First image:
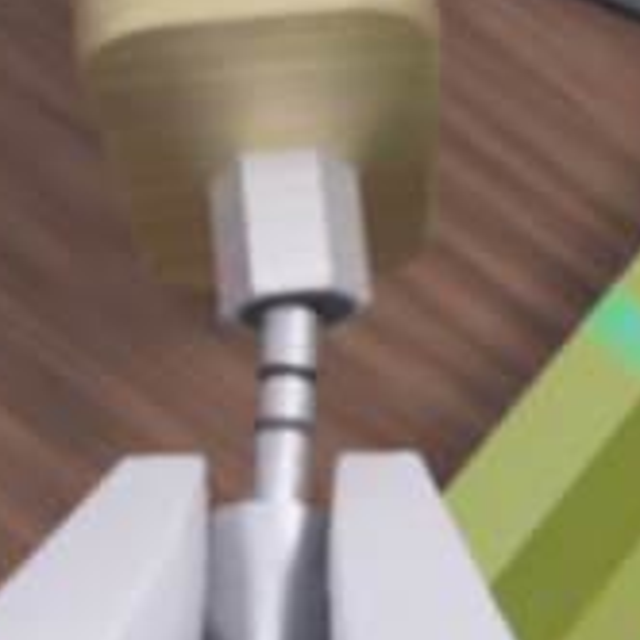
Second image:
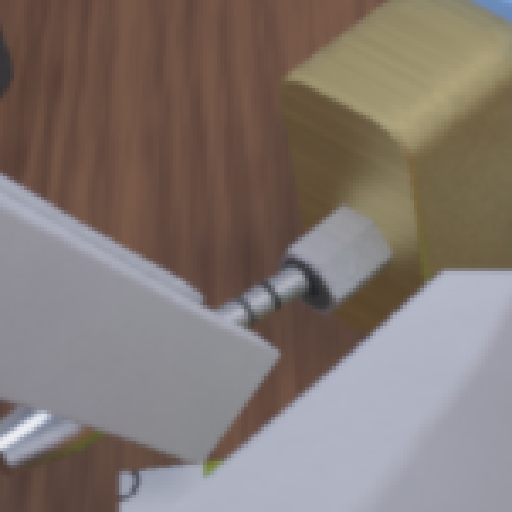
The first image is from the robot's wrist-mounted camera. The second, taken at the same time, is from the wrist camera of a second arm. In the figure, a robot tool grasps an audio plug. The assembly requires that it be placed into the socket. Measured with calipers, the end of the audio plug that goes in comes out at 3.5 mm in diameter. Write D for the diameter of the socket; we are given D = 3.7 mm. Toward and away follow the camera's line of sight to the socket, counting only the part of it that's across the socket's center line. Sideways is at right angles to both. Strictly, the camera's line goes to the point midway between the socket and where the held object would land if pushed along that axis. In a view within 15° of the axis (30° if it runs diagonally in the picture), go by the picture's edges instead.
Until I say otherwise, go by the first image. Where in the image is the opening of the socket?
(296, 312)

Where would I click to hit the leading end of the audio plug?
(291, 311)

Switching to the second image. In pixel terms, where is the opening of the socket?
(306, 283)

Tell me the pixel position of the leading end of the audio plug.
(301, 277)

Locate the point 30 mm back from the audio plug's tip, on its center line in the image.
(76, 409)

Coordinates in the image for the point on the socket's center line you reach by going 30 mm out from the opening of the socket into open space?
(111, 443)

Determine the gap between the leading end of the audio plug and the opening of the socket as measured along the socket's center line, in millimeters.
0 mm

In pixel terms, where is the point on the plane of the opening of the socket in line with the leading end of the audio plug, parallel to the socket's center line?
(303, 275)

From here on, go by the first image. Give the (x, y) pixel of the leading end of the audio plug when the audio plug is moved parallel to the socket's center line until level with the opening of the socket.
(291, 306)

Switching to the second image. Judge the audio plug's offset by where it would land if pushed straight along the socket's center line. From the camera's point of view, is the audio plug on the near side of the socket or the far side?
The near side.

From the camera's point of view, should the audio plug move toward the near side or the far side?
Toward the far side.

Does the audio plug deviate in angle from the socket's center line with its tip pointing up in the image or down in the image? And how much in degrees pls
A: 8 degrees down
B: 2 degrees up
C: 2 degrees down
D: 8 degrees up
A

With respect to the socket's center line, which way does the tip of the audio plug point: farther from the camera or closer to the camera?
Closer

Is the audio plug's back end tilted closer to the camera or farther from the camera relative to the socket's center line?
Farther

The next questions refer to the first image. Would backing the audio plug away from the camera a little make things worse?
No

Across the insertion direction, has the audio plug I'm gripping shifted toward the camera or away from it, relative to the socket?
It has shifted toward the camera.

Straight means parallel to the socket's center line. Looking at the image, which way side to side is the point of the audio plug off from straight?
Right
